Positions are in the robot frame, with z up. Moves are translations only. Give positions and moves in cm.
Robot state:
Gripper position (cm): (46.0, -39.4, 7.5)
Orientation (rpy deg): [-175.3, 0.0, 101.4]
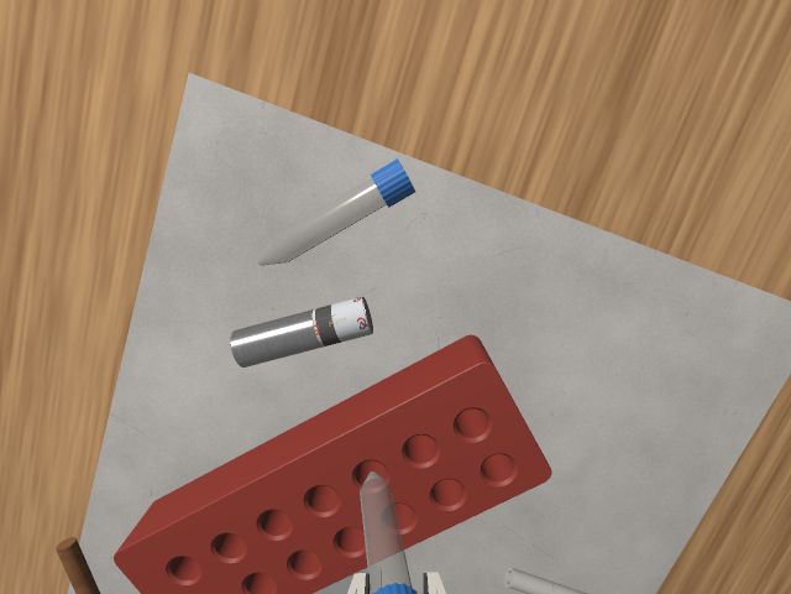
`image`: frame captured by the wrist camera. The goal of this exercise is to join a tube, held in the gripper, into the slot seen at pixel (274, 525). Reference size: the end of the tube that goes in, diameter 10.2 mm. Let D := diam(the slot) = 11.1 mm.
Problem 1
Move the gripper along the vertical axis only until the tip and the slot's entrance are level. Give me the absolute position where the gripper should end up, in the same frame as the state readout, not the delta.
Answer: (46.0, -39.4, 7.1)
